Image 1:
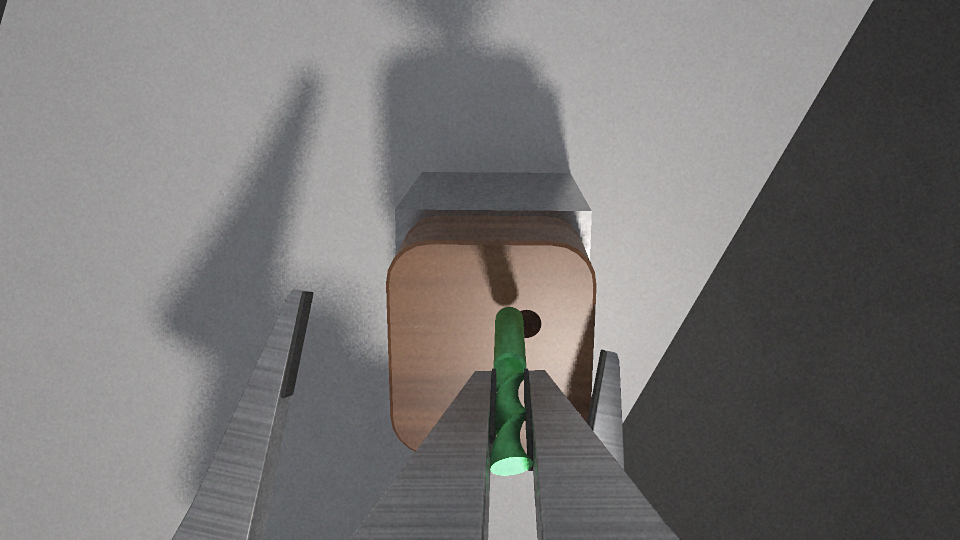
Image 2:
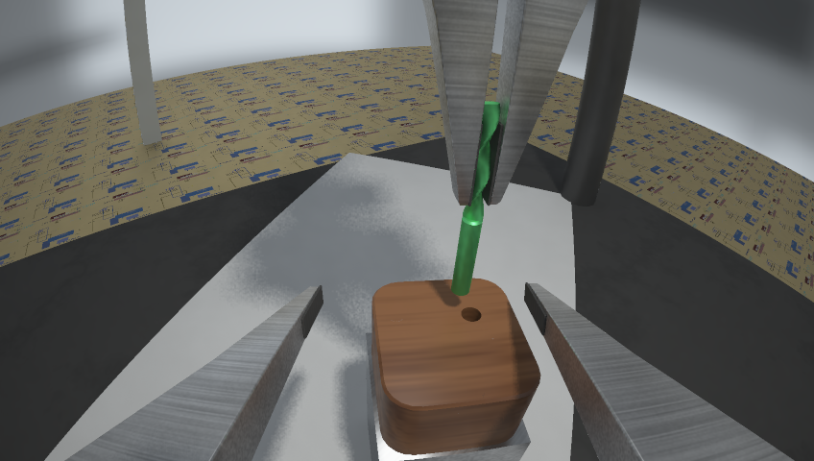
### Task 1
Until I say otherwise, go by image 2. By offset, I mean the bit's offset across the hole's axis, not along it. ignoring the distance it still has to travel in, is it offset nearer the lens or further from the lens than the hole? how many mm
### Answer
further from the lens, 2.1 mm
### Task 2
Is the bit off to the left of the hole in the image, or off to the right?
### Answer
It's off to the left.
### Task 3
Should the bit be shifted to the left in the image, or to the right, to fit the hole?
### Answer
It should be shifted to the right.
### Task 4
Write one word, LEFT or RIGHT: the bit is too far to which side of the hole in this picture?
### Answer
LEFT
